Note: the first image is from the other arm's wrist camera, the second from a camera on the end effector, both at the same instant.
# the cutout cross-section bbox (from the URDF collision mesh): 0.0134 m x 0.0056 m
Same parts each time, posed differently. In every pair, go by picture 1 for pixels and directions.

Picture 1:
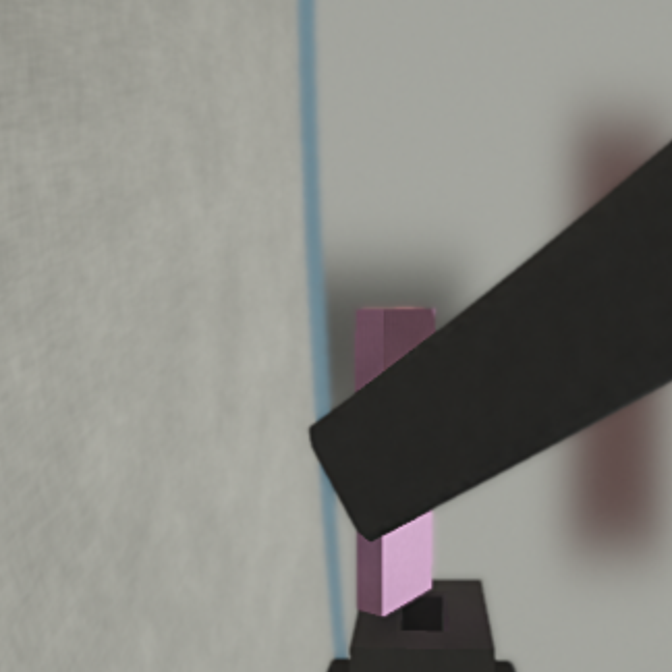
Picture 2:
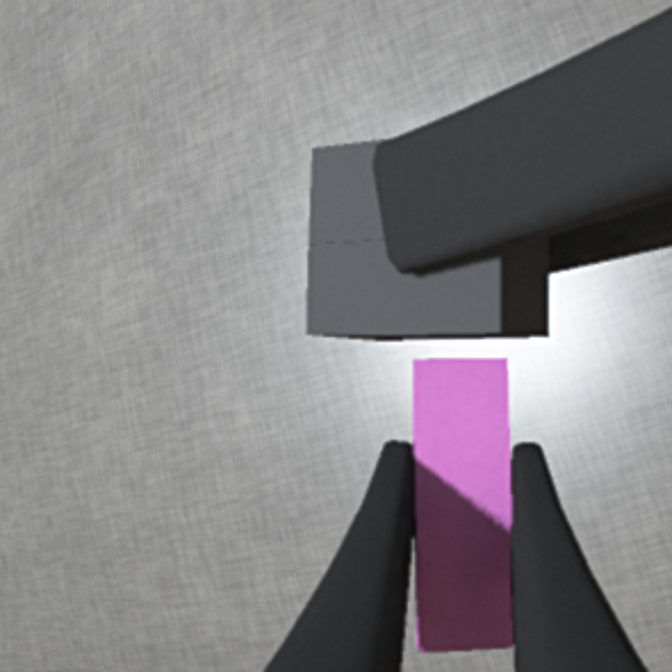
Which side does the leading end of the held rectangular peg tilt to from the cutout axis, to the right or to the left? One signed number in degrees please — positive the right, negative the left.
0

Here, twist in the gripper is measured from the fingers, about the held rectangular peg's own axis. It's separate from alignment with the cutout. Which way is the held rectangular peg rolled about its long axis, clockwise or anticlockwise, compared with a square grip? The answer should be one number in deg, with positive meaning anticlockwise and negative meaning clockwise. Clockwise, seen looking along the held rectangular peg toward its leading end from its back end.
-8

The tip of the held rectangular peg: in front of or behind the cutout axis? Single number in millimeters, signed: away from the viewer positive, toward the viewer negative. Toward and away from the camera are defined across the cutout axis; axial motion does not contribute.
-2

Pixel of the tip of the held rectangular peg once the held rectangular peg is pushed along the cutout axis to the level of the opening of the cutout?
[395, 615]

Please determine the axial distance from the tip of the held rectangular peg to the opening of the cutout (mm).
3 mm

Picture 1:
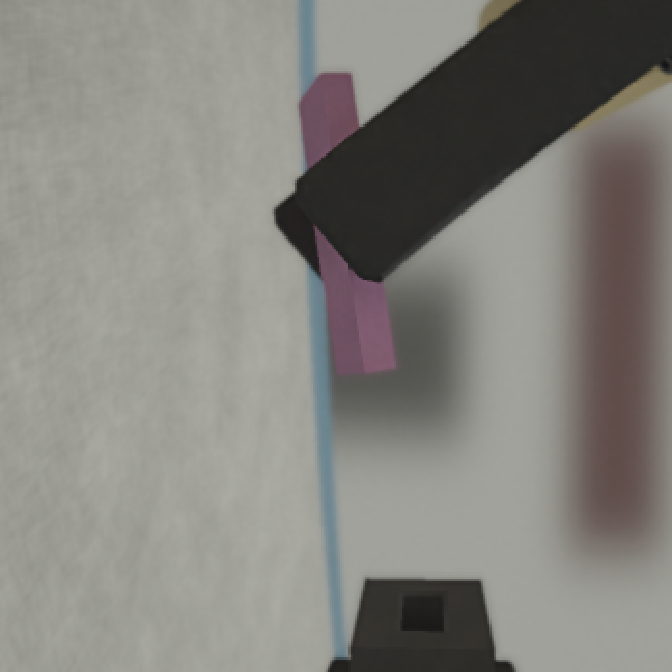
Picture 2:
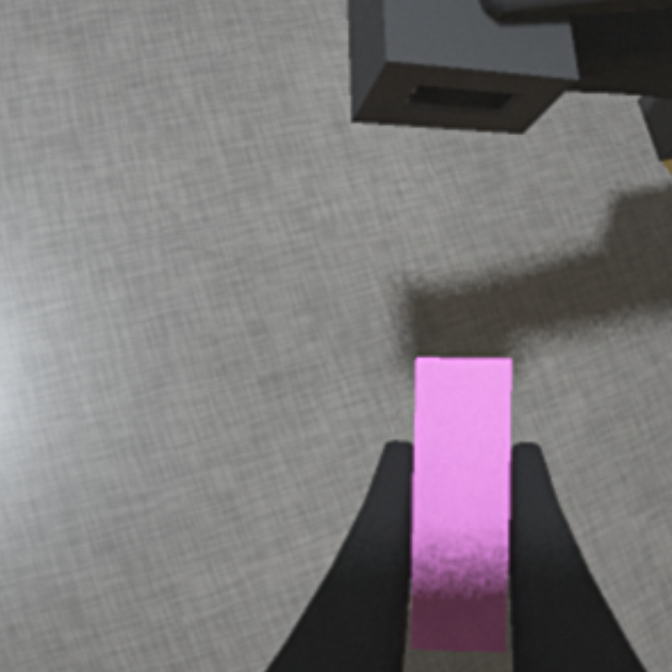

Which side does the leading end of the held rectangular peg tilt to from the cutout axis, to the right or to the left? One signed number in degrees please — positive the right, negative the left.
9

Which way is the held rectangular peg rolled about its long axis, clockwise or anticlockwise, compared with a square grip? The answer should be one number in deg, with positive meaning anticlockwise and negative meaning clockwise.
3

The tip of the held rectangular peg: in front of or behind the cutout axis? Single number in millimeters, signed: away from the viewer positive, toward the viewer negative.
0

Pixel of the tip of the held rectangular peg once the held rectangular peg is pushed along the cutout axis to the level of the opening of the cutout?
[365, 609]

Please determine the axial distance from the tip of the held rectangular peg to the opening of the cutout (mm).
33 mm

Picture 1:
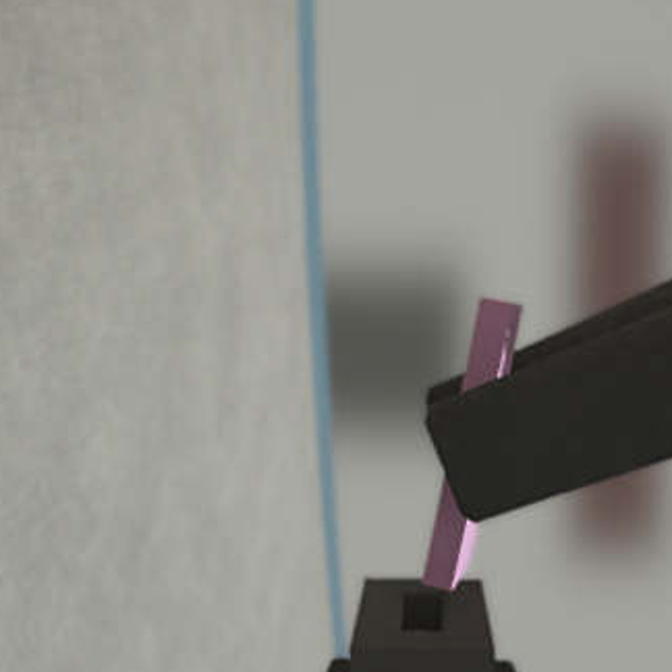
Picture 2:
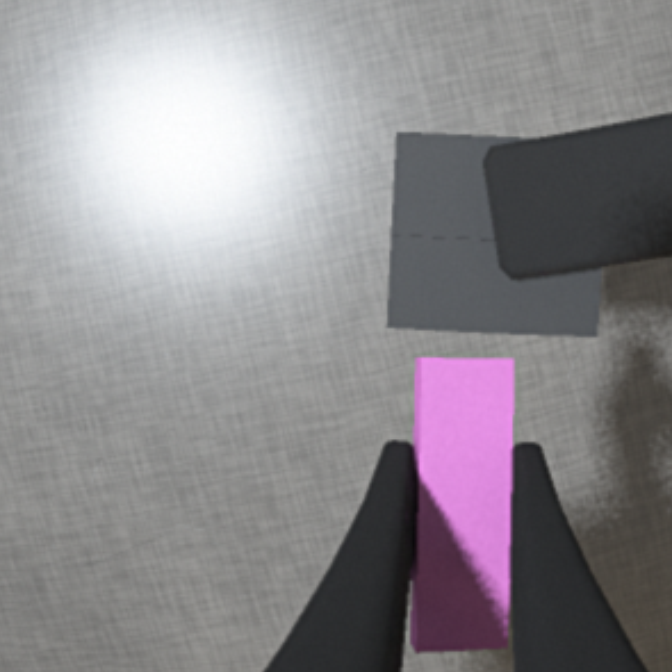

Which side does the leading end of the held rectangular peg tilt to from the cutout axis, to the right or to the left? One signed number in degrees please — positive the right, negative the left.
-10

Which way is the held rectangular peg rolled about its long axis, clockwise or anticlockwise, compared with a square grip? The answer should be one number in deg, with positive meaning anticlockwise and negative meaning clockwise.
-14

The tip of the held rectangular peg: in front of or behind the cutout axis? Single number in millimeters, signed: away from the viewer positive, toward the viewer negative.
3

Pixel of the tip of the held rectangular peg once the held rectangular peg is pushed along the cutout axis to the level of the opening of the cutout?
[445, 601]

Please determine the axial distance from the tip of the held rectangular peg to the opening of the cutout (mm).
4 mm
